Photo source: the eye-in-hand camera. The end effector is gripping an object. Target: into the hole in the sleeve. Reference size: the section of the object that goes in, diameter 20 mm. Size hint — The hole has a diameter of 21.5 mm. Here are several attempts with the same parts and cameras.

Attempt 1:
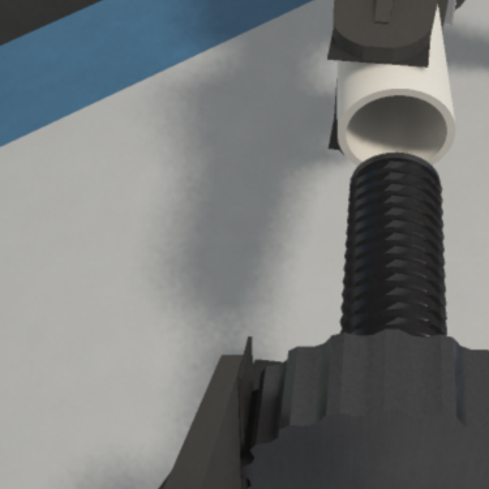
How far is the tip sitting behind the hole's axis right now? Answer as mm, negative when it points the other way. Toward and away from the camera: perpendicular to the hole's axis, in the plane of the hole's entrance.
7.6

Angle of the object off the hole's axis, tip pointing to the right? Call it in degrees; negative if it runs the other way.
3

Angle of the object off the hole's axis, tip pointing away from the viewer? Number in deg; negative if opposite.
0

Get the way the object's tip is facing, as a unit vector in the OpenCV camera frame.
[0.04, -0.73, 0.68]

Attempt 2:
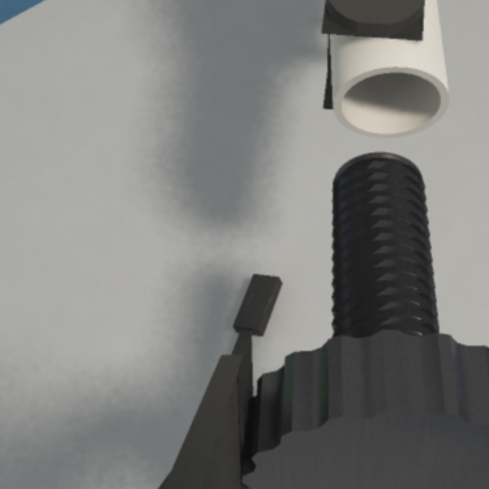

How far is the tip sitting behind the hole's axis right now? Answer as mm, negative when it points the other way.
6.6

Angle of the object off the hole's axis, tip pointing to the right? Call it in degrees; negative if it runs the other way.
1

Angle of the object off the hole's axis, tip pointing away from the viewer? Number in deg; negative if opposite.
12

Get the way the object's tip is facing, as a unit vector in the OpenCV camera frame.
[-0.02, -0.73, 0.68]

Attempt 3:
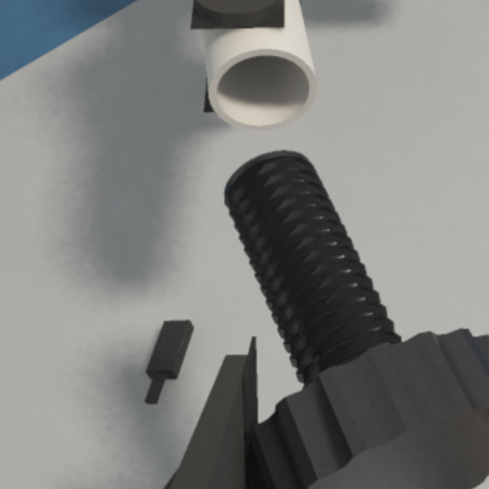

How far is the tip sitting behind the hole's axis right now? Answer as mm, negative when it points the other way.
-3.1

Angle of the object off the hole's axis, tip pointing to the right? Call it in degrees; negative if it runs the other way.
-13

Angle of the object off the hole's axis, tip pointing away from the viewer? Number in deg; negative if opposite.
-4

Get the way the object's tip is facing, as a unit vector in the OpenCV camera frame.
[-0.39, -0.74, 0.55]

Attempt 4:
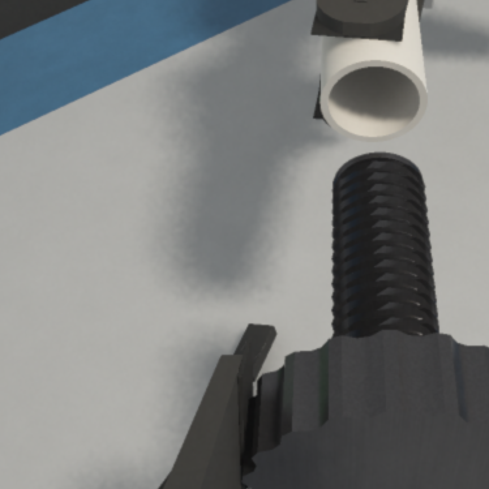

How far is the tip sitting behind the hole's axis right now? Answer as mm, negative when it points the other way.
0.0

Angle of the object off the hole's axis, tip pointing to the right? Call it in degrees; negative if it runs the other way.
0

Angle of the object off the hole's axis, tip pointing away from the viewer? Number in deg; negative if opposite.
0

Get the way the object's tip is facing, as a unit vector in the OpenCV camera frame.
[-0.02, -0.73, 0.68]

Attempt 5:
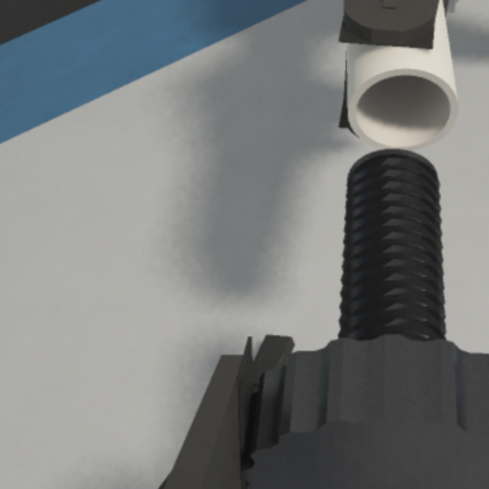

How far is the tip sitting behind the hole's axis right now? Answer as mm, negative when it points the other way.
0.7

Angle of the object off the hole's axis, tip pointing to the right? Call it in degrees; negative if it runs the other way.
3

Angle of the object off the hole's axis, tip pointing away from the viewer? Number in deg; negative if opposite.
-1

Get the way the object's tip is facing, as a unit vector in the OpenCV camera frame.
[0.03, -0.75, 0.66]

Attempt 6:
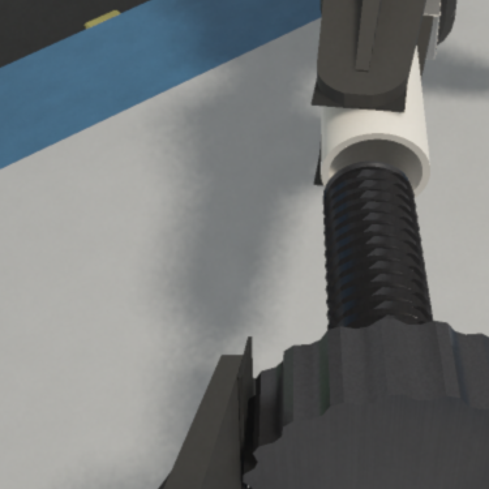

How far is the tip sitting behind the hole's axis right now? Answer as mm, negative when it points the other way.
-4.9

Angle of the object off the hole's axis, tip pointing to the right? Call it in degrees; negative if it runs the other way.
-2

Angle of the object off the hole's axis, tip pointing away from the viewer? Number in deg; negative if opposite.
3

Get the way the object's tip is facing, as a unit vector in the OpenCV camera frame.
[-0.05, -0.68, 0.73]

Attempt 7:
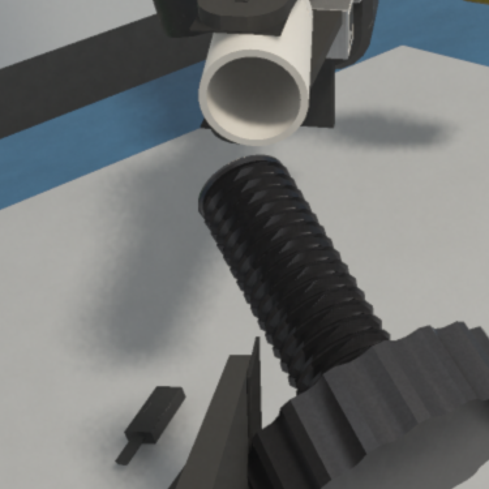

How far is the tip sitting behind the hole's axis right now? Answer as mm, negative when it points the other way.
4.2

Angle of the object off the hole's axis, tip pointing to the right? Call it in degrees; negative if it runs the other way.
-30

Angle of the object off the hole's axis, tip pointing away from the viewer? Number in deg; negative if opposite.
-12

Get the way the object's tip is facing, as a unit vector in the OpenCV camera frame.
[-0.47, -0.71, 0.52]

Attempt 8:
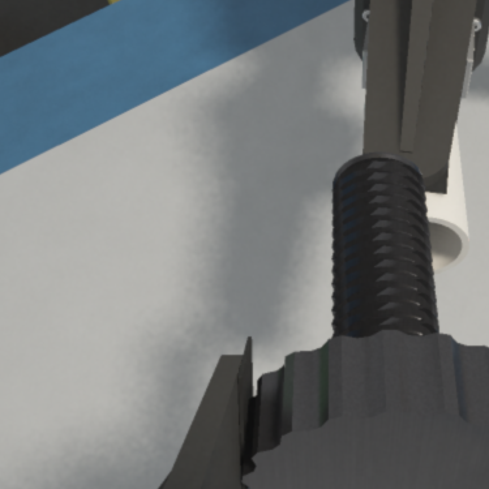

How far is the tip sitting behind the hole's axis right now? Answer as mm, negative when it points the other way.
-29.7

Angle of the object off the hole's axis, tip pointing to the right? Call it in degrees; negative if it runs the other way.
-1

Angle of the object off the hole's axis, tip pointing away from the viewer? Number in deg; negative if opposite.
4

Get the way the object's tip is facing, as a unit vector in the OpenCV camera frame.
[-0.02, -0.73, 0.68]
